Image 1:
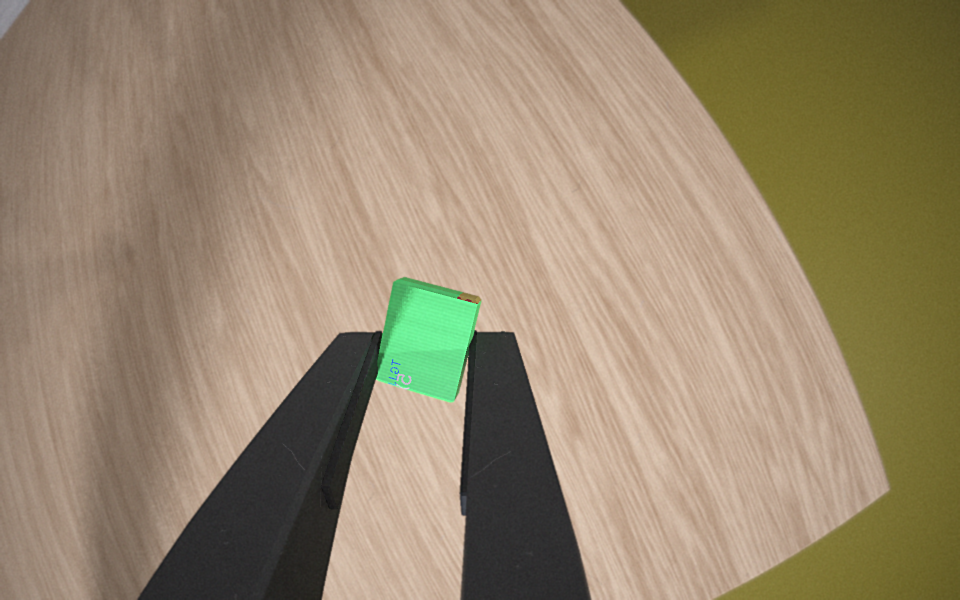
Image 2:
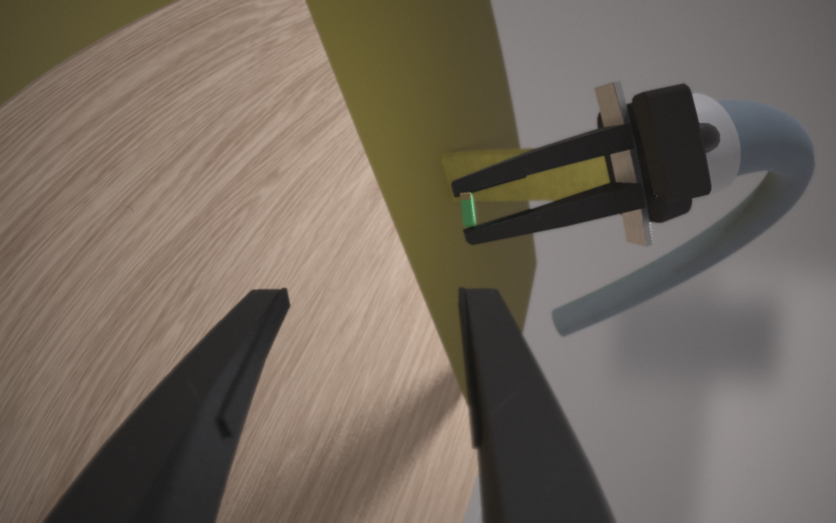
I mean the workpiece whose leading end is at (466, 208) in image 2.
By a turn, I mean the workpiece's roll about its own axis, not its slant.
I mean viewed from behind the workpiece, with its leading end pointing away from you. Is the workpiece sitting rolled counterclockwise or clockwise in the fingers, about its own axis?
Counterclockwise

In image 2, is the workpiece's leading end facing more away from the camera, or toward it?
Toward

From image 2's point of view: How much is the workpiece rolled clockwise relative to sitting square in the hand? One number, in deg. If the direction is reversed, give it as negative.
7

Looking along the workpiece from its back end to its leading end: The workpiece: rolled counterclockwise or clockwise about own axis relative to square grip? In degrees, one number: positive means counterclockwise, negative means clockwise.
7
